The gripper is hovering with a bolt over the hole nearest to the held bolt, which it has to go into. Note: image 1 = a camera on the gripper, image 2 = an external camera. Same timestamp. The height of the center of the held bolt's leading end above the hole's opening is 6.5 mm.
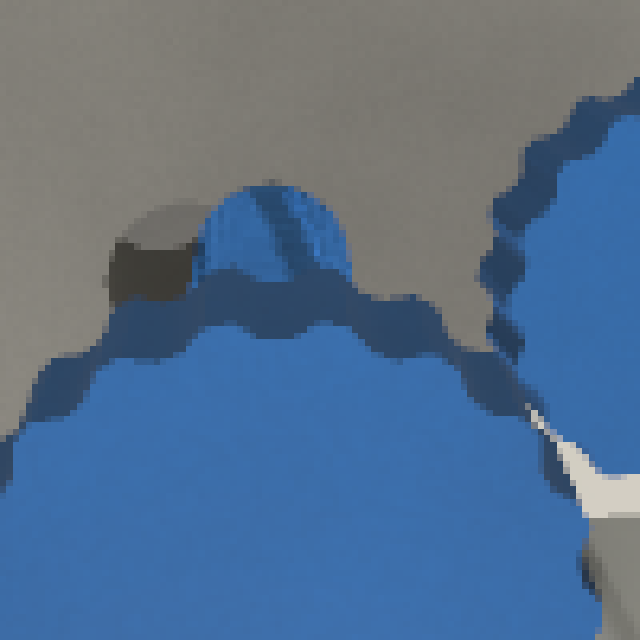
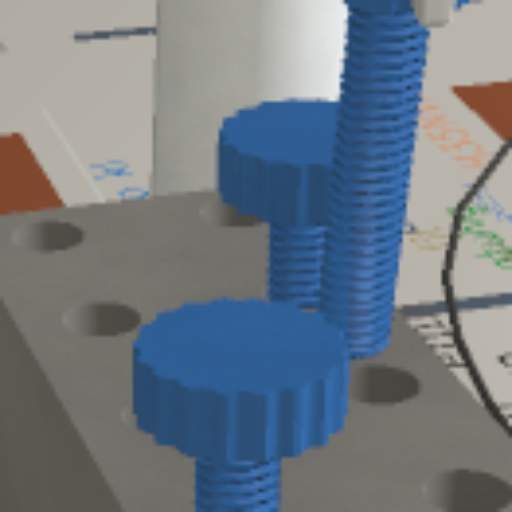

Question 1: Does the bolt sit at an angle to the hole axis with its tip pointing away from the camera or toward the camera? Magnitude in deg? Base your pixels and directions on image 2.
away, 5 deg

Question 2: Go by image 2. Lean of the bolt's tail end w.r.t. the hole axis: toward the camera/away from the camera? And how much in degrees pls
toward, 5 deg

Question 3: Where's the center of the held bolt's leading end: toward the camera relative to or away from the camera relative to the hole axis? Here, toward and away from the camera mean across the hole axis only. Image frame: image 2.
away

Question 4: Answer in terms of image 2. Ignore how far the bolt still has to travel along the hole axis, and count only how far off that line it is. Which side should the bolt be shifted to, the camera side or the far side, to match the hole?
The camera side, 6.7 mm.

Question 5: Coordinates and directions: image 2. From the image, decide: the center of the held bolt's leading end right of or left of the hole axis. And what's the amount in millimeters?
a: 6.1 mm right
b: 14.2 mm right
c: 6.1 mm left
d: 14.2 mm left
c

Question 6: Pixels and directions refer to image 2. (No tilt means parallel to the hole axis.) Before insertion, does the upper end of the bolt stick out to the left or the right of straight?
right
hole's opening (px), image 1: (187, 280)
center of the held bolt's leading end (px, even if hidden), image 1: (270, 255)
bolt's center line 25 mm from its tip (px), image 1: (271, 319)
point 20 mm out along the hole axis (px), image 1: (201, 326)
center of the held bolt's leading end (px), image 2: (351, 340)
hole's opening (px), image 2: (378, 384)
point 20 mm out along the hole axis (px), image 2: (384, 295)
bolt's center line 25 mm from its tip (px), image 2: (363, 233)
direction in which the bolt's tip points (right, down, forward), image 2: [-0.02, 0.80, 0.60]
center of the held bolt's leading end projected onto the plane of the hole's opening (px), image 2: (349, 368)
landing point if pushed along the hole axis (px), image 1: (264, 242)

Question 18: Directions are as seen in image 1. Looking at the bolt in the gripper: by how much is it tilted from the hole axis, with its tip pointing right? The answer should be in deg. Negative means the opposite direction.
6

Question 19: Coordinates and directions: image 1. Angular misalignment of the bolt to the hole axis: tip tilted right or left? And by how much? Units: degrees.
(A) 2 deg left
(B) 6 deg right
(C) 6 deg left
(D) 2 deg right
B
